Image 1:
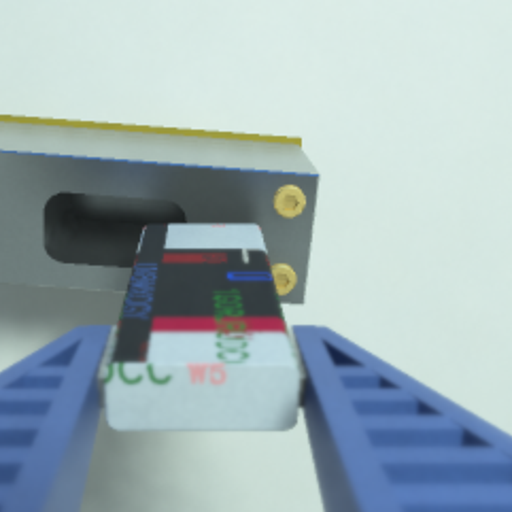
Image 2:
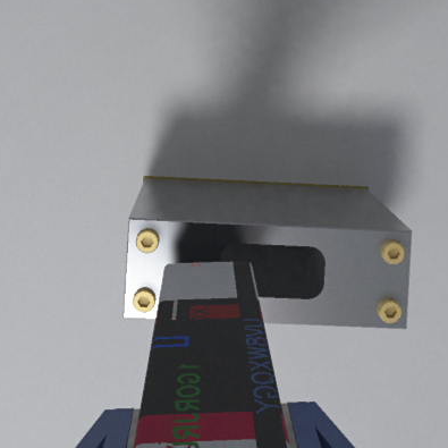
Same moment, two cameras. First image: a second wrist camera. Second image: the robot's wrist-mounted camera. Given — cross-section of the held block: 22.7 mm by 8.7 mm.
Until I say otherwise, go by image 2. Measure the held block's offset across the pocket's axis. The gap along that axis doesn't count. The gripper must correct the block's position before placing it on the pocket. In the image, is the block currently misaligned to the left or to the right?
To the left
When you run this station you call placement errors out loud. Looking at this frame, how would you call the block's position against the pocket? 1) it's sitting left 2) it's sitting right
1
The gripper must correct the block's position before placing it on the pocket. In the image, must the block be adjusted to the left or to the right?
To the right
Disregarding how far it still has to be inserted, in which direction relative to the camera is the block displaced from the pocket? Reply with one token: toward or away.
toward
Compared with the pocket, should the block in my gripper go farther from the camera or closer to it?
It should go farther from the camera.
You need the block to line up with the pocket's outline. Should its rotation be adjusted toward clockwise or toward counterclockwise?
It should be adjusted toward clockwise.
